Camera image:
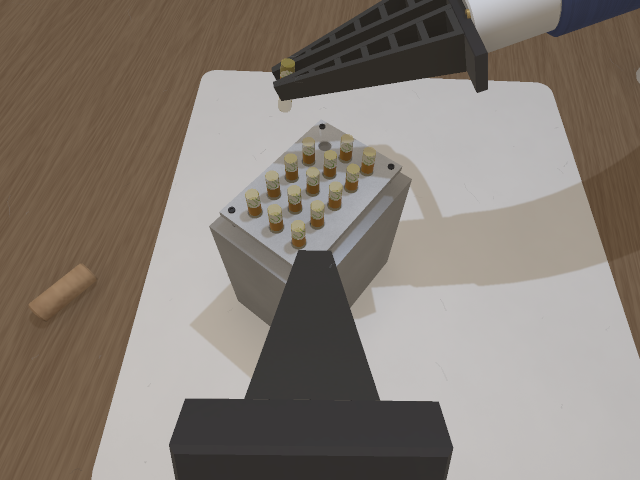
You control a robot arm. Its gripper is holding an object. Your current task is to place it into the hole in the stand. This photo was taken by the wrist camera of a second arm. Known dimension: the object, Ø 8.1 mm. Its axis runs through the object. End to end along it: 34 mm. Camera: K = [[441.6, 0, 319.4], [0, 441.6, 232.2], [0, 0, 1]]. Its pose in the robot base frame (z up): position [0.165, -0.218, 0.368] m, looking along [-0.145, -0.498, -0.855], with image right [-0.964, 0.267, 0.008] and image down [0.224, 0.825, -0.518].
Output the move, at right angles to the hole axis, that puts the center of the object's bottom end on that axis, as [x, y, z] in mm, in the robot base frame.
[-24.2, 9.7, 0.0]
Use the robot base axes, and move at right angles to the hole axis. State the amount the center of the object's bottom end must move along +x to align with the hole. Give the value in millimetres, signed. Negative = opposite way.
-24.2
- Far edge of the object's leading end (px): (284, 104)
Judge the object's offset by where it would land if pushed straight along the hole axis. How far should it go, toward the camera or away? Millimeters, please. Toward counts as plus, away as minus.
+3.8 mm
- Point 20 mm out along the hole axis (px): (325, 124)
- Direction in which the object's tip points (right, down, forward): [-0.12, 0.53, 0.84]
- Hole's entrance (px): (325, 145)
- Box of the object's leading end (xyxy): [278, 104, 290, 112]
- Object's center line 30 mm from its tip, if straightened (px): (281, 68)
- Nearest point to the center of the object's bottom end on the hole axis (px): (325, 112)
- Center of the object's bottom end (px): (284, 108)
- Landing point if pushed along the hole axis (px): (287, 142)
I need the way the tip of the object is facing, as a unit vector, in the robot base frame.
[0.12, -0.02, -0.99]
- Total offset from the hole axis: 26.1 mm
